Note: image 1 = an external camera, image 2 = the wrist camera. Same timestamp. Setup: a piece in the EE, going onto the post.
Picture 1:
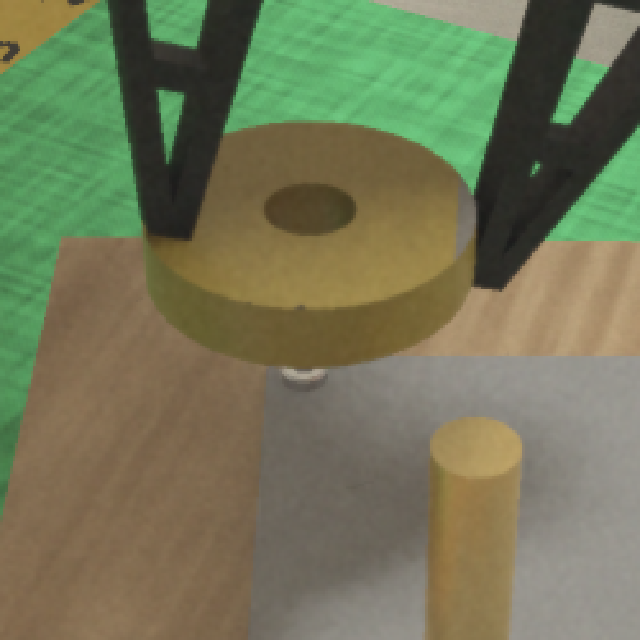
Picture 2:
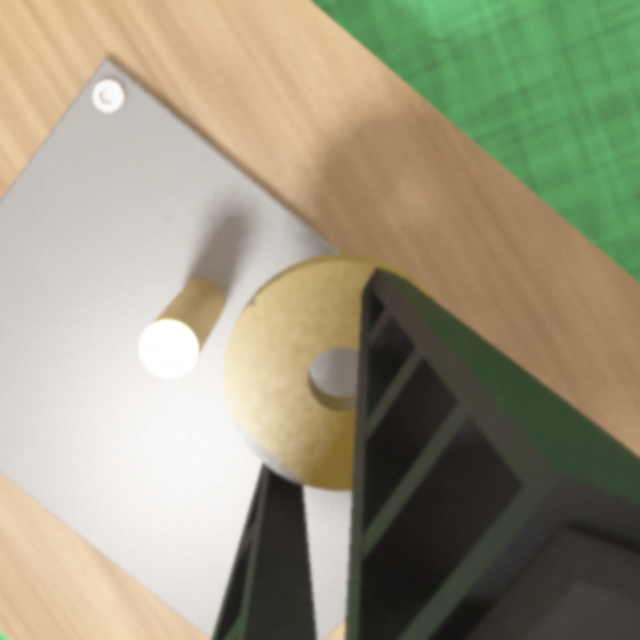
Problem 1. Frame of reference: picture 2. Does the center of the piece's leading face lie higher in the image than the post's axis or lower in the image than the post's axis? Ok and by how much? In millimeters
lower, 0.6 mm
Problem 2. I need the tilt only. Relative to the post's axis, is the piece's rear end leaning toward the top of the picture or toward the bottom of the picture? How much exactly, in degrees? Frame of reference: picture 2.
0 deg
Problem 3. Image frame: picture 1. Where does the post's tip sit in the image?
[476, 446]
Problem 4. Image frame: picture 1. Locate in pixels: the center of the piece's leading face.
[310, 268]
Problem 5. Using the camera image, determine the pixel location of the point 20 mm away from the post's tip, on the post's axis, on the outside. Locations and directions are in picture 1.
[483, 298]
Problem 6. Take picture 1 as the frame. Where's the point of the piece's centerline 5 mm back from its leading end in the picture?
[310, 232]
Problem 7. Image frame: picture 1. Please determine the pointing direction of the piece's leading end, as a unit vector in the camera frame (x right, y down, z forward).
[-0.06, 0.80, 0.60]
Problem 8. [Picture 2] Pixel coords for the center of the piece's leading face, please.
[341, 366]
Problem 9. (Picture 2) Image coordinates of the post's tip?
[168, 349]
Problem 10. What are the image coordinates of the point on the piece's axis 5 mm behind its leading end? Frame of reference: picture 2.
[341, 374]
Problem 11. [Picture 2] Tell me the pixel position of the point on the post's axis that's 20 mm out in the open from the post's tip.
[147, 379]
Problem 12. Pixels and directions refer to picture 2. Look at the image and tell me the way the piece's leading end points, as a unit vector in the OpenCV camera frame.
[0.10, -0.24, 0.96]
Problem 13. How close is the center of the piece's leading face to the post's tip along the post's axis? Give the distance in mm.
6.5 mm
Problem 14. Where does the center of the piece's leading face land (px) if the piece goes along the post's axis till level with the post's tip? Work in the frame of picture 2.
[341, 356]
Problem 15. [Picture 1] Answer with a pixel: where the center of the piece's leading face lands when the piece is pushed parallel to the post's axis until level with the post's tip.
[311, 313]
